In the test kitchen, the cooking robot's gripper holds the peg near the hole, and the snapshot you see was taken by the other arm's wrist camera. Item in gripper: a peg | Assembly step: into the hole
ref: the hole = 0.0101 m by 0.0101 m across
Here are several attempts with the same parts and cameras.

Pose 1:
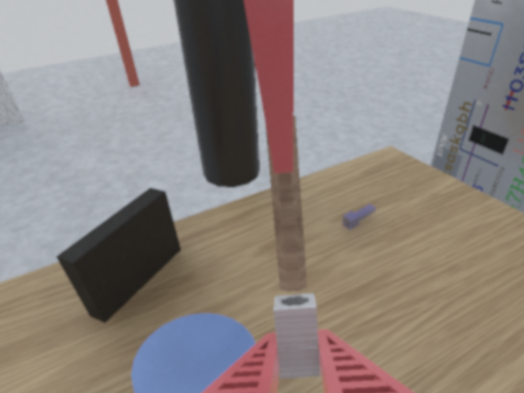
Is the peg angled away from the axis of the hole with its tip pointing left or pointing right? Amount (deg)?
0 degrees

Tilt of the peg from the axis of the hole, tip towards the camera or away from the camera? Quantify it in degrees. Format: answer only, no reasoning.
0 degrees

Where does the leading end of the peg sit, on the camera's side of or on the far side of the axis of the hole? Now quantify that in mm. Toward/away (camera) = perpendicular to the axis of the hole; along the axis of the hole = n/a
0 mm

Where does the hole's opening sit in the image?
[294, 300]

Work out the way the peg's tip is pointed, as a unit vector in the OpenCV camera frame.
[0.09, 0.95, 0.29]

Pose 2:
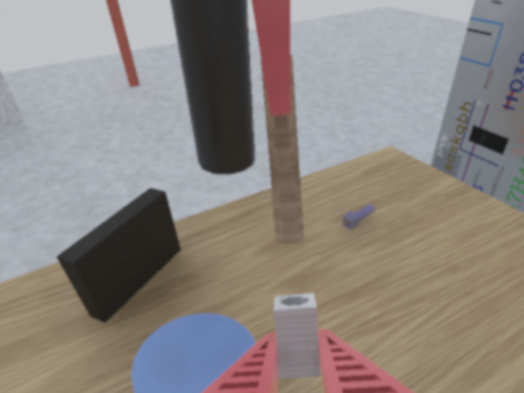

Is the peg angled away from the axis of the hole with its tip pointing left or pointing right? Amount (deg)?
0 degrees

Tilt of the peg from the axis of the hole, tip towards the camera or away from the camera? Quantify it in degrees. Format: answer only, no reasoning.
0 degrees

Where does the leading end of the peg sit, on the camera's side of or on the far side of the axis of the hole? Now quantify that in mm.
0 mm

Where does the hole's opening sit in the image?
[294, 300]

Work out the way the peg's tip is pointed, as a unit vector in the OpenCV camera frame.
[0.08, 0.95, 0.29]

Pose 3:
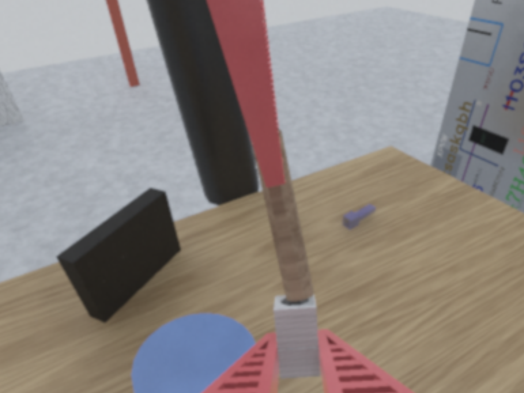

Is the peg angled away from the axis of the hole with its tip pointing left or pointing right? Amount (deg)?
7 degrees right

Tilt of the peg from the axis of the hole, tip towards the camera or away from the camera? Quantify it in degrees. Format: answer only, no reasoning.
1 degree towards

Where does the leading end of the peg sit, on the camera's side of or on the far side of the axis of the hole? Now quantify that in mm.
0 mm

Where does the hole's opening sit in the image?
[294, 300]

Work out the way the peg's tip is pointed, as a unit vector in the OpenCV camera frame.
[0.21, 0.94, 0.26]

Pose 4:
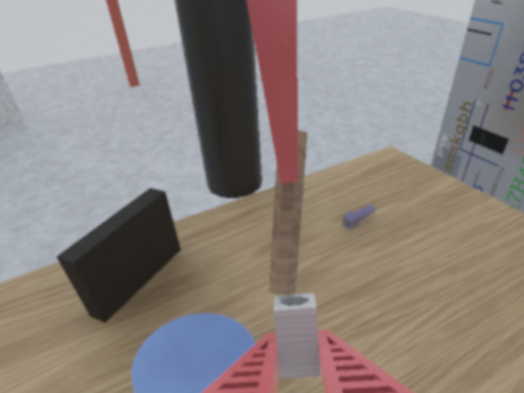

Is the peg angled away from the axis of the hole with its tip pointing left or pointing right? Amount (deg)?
8 degrees left

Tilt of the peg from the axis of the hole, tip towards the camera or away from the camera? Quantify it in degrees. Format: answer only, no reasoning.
2 degrees towards

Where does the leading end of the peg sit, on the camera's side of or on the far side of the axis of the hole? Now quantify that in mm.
6 mm to the far side

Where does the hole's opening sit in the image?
[294, 300]

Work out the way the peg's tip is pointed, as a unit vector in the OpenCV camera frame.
[-0.06, 0.97, 0.25]

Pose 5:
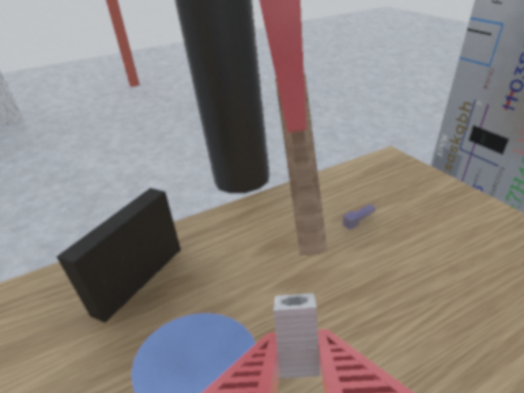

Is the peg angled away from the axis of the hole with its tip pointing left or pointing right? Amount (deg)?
4 degrees right

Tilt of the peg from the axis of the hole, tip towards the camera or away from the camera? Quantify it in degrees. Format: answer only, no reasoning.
2 degrees towards

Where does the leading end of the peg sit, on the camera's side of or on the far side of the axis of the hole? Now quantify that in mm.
1 mm to the far side

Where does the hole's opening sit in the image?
[294, 300]

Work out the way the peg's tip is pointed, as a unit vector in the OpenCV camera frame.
[0.15, 0.96, 0.24]
